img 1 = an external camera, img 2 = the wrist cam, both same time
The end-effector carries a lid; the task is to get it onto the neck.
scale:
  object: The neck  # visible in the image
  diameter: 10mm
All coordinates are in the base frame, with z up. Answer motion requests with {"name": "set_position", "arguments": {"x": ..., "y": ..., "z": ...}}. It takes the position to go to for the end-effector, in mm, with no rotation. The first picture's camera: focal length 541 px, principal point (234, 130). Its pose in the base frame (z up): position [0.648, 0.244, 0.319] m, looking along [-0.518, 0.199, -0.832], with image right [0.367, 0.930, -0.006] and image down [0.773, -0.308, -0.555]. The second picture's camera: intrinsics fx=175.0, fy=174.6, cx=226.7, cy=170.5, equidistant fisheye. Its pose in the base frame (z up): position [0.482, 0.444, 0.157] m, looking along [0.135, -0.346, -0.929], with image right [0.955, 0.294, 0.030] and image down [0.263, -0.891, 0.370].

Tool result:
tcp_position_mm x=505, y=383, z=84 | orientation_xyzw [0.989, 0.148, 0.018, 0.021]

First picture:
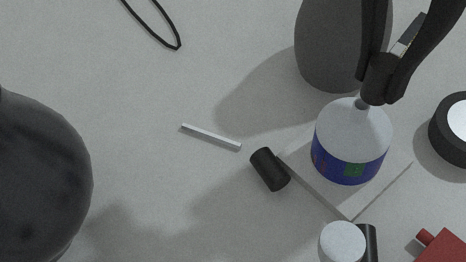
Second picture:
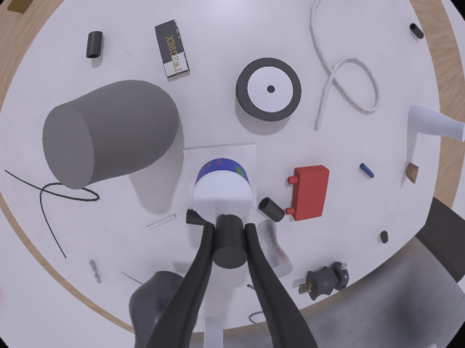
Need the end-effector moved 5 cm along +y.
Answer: {"name": "set_position", "arguments": {"x": 505, "y": 433, "z": 84}}
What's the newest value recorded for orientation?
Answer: [0.989, 0.148, 0.018, 0.021]
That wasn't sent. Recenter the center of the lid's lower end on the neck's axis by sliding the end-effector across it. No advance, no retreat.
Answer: {"name": "set_position", "arguments": {"x": 502, "y": 379, "z": 84}}
